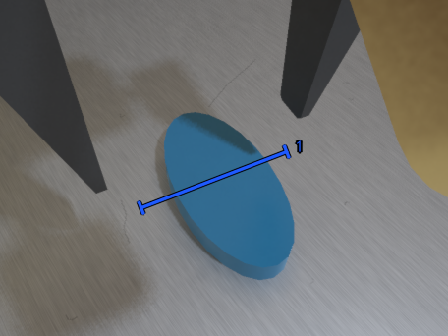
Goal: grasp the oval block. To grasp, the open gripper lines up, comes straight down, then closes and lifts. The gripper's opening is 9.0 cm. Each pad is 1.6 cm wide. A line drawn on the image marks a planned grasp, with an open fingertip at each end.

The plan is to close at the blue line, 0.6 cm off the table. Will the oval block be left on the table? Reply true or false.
false
